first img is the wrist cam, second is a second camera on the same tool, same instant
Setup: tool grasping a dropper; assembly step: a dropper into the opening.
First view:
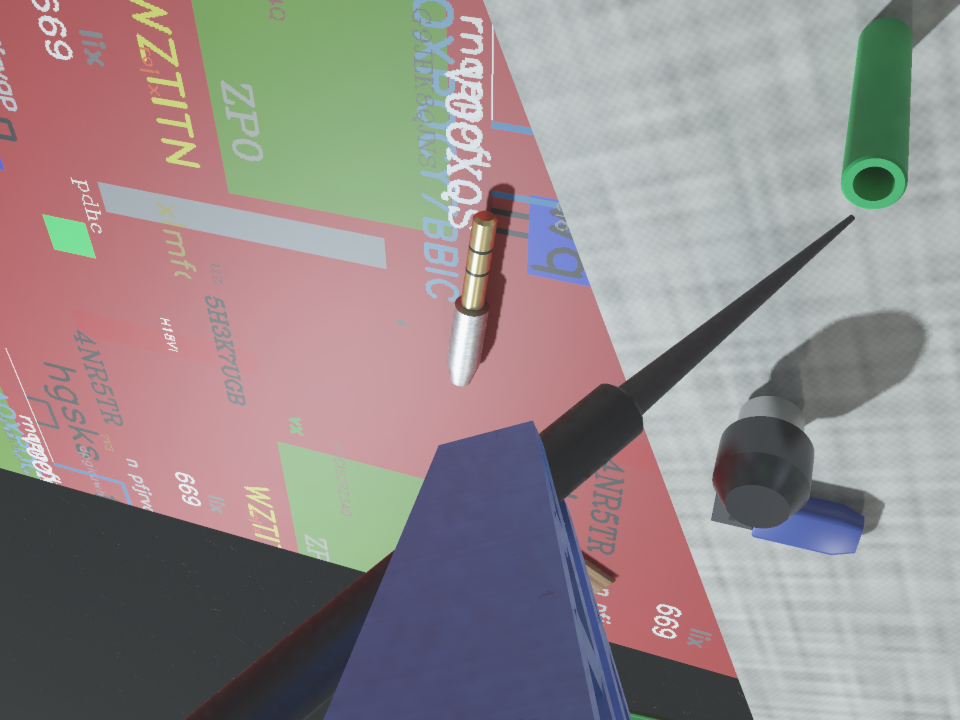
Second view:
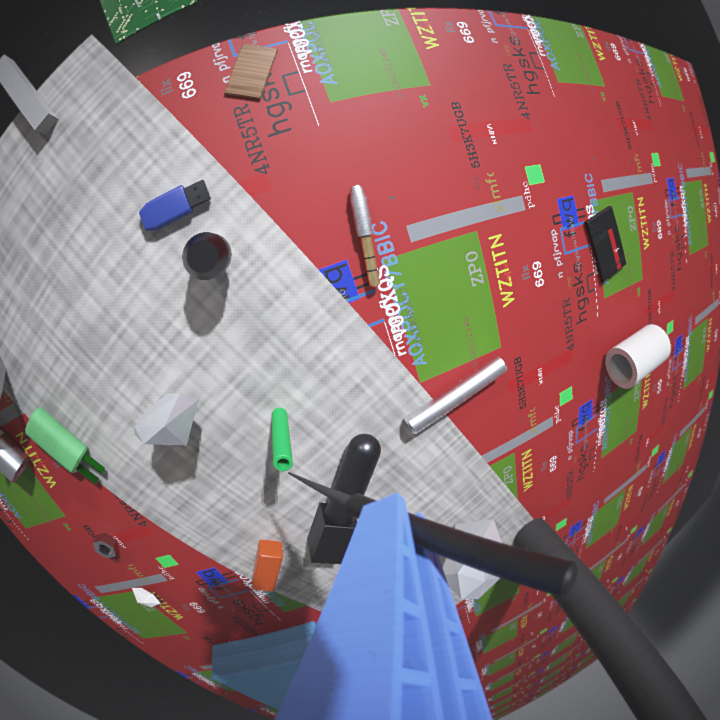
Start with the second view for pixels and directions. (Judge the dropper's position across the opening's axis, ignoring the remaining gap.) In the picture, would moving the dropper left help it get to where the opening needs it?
Yes
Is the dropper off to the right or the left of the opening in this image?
The right
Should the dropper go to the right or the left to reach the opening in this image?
The left
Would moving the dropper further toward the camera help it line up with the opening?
No
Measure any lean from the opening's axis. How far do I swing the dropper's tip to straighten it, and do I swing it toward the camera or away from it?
19°, toward the camera
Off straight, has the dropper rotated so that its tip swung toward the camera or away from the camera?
Away from the camera
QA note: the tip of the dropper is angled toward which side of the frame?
Left
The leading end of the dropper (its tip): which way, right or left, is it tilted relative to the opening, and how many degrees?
Left, 25°
